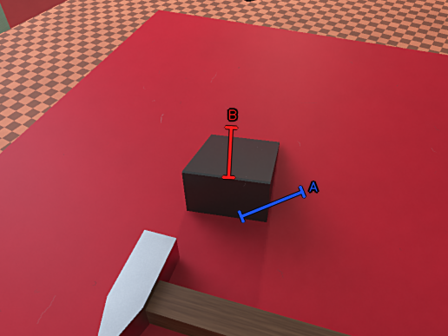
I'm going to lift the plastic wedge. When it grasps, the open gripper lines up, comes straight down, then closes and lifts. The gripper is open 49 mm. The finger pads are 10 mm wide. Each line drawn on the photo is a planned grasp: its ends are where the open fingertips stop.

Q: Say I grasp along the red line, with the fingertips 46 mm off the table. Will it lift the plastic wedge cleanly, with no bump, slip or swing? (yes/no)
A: no
